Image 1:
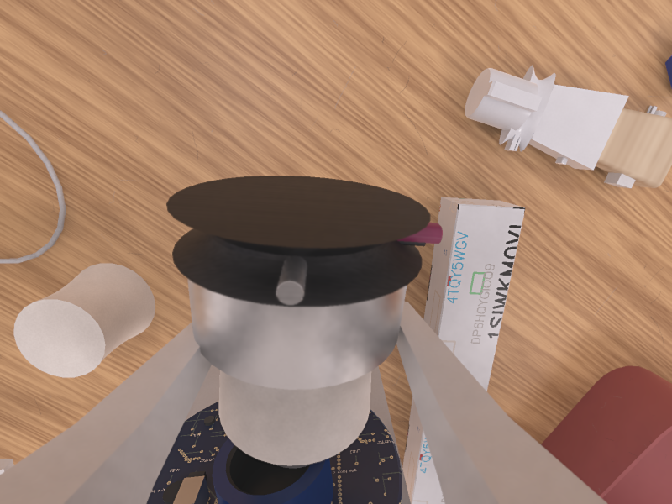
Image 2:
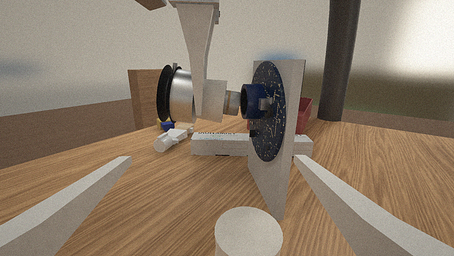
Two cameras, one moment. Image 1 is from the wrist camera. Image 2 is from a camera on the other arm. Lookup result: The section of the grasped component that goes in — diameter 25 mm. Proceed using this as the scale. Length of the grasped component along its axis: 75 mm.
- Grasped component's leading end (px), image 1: (294, 432)
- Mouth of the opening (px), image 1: (271, 453)
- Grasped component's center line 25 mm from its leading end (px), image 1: (297, 369)
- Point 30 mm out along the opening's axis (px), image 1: (254, 369)
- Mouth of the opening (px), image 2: (243, 101)
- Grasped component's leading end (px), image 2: (238, 104)
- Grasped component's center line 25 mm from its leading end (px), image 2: (214, 100)
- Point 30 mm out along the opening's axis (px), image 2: (213, 102)
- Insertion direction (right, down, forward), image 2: [0.99, -0.03, 0.15]
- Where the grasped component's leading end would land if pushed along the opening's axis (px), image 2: (241, 104)
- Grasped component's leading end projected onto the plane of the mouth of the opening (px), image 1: (296, 440)
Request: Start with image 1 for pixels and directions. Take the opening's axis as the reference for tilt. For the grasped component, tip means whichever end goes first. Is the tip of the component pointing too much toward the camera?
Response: No
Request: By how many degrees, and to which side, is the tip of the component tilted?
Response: 8° to the left
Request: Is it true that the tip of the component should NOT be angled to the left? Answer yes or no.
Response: yes
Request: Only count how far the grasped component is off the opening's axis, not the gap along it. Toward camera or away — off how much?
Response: 1.9 mm away from the camera.
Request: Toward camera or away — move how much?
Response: 1.9 mm toward the camera.
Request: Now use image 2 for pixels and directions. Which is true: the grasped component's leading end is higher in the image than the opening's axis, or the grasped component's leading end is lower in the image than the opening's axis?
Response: Lower
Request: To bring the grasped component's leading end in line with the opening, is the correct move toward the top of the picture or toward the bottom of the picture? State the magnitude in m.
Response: Up, 0.0024 m
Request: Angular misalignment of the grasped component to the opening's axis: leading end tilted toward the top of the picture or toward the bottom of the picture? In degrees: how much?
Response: Down, 9 degrees
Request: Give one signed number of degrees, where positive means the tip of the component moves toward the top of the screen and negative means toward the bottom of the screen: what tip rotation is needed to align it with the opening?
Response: 9
